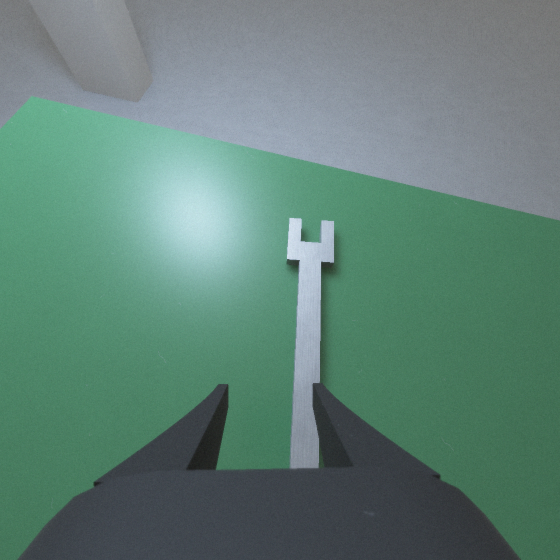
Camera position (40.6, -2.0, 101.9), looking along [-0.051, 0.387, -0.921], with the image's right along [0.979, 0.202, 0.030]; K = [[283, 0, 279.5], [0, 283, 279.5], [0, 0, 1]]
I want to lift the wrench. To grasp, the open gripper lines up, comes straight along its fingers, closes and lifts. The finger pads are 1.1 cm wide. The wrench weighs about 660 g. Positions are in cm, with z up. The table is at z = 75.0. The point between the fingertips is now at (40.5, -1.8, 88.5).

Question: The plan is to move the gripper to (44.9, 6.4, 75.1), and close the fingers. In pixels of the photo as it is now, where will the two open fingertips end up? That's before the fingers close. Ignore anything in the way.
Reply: (313, 317) and (350, 317)

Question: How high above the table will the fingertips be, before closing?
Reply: 0.1 cm

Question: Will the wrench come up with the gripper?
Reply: No
